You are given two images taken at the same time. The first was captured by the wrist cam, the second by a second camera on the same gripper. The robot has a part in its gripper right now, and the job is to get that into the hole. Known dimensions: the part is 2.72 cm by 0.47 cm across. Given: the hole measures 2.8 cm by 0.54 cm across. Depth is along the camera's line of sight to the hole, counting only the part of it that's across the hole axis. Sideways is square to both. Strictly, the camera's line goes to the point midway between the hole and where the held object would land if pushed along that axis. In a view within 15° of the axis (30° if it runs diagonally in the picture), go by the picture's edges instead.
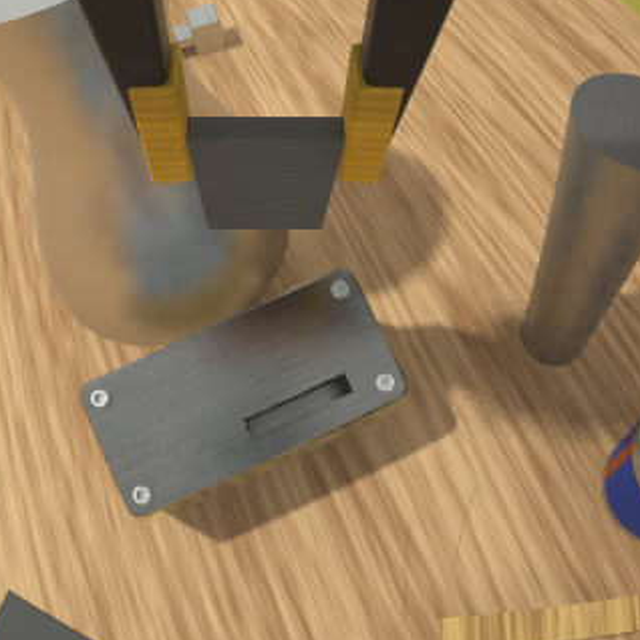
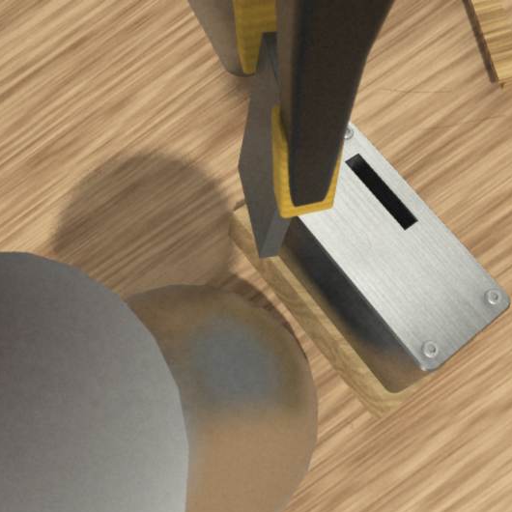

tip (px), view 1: (264, 220)
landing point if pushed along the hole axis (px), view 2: (250, 236)
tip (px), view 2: (256, 210)
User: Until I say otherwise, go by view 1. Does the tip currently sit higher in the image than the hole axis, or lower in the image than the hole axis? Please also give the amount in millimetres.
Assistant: higher, 43 mm
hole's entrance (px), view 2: (381, 190)
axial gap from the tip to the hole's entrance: 16 mm
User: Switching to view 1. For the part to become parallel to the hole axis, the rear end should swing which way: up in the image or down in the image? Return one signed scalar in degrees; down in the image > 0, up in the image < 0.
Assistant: 0
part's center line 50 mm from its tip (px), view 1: (265, 127)
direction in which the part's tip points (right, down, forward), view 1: [0.00, 0.20, 0.98]
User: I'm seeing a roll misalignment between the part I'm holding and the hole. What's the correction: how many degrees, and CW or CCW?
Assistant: 25° CCW
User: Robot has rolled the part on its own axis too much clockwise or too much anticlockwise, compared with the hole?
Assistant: clockwise
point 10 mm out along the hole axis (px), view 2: (391, 174)
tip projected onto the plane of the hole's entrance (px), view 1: (264, 239)
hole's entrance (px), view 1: (299, 405)
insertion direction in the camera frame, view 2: [-0.16, 0.40, 0.90]
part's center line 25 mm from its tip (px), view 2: (270, 158)
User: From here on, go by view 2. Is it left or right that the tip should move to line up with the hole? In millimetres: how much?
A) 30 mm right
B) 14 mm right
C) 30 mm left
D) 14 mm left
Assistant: A
